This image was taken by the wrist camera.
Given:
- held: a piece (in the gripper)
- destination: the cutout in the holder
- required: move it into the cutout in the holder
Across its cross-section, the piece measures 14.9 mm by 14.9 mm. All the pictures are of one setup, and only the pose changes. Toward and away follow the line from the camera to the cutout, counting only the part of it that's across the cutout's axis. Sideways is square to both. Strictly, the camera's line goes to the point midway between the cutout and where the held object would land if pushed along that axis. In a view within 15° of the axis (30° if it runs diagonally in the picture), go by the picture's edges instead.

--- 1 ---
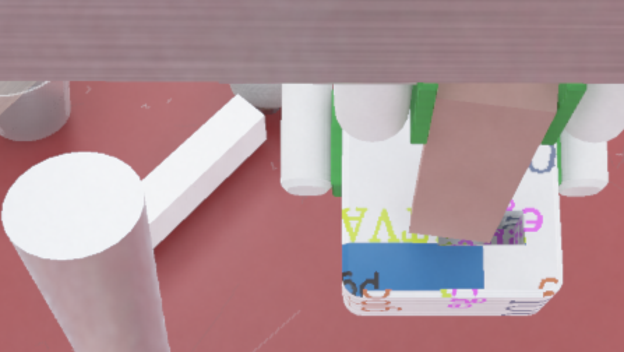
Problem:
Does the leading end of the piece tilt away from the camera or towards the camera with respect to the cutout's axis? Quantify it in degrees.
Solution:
0 deg
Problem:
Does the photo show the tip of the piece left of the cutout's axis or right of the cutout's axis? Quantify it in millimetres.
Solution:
left, 4.9 mm
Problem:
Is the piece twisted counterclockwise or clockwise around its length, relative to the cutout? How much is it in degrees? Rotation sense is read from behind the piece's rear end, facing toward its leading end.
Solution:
clockwise, 7 deg
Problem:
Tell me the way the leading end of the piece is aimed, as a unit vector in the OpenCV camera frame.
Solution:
[-0.02, 0.24, 0.97]

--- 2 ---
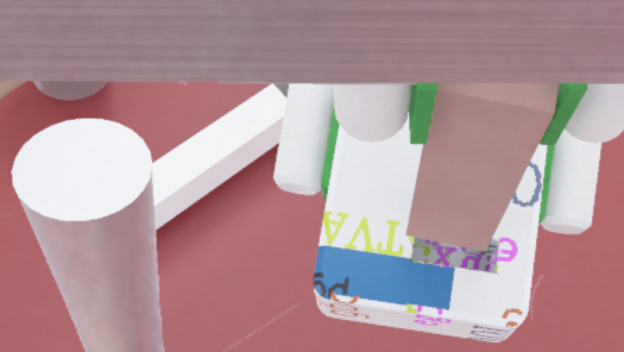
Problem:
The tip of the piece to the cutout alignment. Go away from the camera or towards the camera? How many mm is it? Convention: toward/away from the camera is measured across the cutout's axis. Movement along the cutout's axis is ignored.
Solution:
towards, 1.4 mm
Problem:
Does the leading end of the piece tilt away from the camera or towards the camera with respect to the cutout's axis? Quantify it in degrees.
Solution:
towards, 1 deg
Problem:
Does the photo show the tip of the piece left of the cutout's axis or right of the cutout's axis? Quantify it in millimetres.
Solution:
left, 2.4 mm
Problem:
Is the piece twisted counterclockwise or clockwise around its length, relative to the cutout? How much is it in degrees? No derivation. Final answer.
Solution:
clockwise, 3 deg
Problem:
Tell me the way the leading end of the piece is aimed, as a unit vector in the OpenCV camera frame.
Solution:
[-0.03, 0.27, 0.96]

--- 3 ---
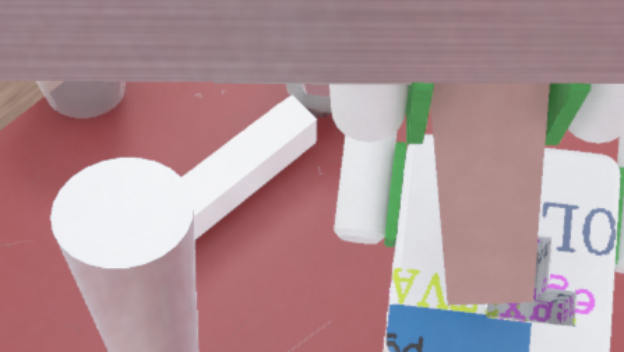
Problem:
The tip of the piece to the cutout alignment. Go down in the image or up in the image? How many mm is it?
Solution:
down, 1.0 mm
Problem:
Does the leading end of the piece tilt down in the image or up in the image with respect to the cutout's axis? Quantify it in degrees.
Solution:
down, 18 deg
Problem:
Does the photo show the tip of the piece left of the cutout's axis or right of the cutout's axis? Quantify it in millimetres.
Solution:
left, 9.0 mm
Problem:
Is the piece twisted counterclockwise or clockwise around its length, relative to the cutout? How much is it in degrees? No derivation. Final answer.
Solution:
counterclockwise, 7 deg
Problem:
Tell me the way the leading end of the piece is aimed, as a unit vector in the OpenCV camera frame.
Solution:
[0.10, 0.51, 0.86]

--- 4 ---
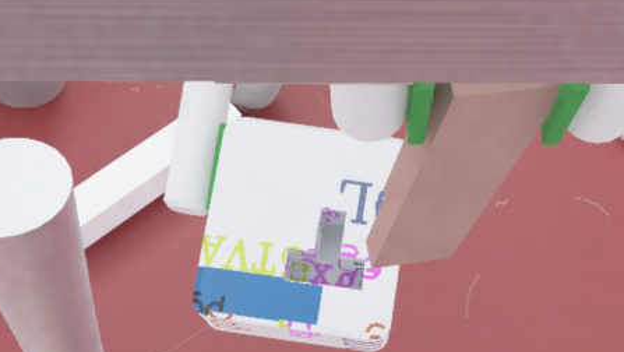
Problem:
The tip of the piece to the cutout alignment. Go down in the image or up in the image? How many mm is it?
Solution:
up, 1.6 mm
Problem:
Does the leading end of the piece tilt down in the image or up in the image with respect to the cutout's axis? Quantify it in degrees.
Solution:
down, 7 deg
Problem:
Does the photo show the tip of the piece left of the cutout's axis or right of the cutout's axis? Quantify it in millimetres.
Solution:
right, 14.3 mm
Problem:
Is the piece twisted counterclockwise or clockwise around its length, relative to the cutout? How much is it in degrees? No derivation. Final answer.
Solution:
counterclockwise, 19 deg
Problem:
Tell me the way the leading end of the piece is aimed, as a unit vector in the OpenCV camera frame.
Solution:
[-0.17, 0.35, 0.92]

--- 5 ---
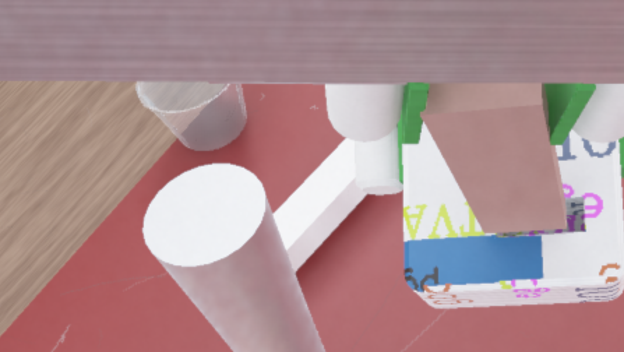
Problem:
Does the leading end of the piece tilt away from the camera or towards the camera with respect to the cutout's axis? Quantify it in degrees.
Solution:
0 deg
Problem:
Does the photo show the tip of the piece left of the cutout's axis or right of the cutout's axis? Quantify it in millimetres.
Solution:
left, 2.6 mm
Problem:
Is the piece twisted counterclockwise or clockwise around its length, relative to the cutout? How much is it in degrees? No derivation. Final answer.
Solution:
0 deg
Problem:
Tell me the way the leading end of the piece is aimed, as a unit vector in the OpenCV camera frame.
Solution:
[0.23, 0.22, 0.95]

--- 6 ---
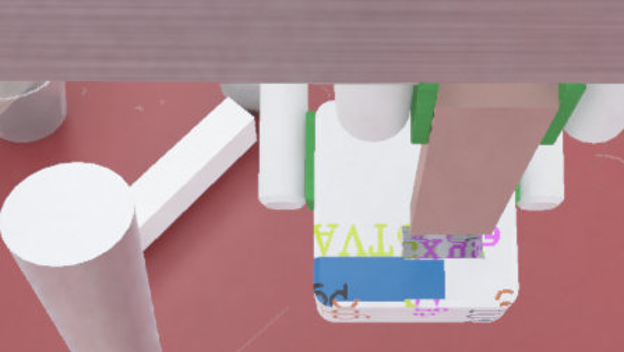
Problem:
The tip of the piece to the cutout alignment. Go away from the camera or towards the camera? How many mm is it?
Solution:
0.0 mm
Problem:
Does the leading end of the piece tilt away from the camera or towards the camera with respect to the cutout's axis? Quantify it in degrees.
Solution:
0 deg
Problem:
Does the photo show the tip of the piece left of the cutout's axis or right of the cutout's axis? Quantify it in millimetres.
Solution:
0.0 mm
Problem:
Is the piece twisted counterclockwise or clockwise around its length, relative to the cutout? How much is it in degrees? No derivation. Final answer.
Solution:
0 deg
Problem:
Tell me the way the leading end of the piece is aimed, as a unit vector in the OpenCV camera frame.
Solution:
[-0.02, 0.23, 0.97]
